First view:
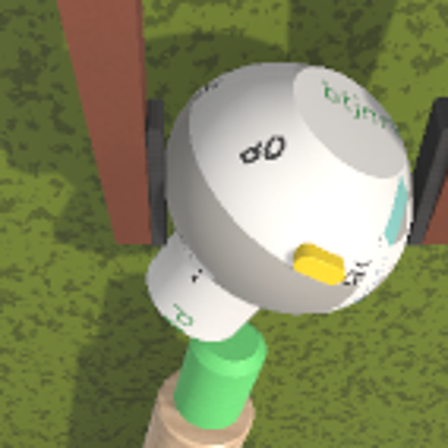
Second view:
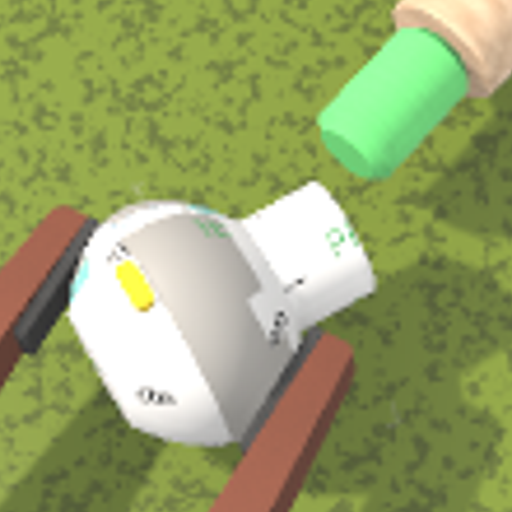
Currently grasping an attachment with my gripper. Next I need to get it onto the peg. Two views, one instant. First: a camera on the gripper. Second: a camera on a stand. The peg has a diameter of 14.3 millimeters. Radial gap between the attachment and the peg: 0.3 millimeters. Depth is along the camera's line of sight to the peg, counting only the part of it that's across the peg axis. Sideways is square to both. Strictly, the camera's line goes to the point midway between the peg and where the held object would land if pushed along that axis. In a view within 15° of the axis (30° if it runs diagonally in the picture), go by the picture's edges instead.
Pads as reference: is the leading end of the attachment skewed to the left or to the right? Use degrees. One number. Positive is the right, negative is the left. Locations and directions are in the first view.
-30
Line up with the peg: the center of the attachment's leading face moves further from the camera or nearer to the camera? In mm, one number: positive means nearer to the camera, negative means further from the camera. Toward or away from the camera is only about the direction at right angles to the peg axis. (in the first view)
-2.5
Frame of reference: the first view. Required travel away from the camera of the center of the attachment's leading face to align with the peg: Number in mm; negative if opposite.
2.5
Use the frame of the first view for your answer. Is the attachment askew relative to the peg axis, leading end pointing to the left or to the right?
Left
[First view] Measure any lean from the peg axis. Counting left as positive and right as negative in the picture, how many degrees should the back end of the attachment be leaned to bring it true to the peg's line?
19°
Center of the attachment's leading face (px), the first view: (194, 295)
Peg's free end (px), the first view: (231, 338)
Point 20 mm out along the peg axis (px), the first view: (258, 265)
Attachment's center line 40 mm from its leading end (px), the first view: (343, 130)
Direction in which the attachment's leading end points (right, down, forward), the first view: [-0.49, 0.44, 0.75]
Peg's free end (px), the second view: (346, 154)
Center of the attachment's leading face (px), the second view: (344, 235)
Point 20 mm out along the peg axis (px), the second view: (261, 245)
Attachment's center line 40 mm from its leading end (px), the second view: (110, 365)
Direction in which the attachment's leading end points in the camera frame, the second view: [0.84, -0.49, 0.21]
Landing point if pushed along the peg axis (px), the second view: (391, 185)
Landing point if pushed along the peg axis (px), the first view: (183, 334)
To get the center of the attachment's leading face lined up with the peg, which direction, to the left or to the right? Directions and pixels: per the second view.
Left
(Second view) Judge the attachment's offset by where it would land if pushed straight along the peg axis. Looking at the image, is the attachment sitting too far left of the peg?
No
